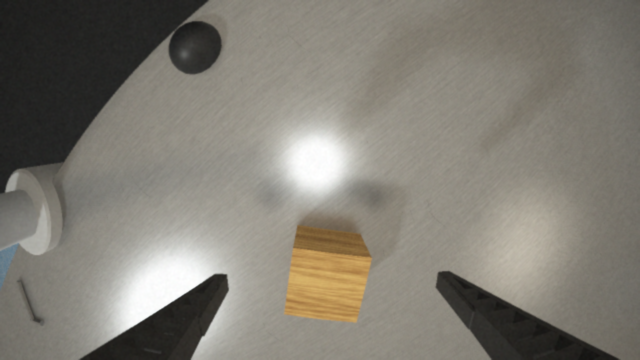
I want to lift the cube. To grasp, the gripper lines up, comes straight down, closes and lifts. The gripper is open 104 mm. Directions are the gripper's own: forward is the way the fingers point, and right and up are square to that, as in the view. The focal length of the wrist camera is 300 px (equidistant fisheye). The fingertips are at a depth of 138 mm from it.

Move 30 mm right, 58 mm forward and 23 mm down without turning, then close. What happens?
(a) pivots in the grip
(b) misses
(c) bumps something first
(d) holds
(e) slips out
c

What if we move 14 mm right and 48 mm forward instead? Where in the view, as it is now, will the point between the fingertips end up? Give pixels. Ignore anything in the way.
(352, 249)

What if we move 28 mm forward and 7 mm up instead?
(331, 251)

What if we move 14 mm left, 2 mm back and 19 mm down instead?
(306, 319)

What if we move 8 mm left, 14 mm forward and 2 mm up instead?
(318, 270)

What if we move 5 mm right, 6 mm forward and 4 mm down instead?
(343, 285)

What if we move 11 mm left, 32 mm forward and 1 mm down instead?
(311, 260)

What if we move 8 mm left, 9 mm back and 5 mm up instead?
(319, 284)
